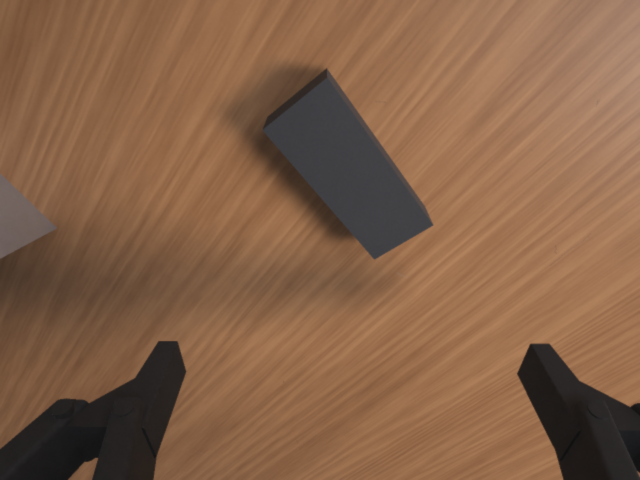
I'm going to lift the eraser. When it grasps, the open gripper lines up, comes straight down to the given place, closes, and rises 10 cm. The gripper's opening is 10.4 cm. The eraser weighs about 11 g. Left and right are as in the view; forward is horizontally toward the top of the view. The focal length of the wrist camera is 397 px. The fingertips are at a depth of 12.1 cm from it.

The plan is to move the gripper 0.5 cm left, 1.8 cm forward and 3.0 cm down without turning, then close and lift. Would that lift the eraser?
No

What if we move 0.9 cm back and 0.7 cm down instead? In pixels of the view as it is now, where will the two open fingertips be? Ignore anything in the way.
(193, 358) and (506, 360)

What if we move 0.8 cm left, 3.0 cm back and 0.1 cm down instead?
(178, 411) and (476, 413)

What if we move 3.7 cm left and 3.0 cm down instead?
(106, 291) and (388, 293)

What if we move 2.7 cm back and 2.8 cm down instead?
(215, 345) and (474, 347)
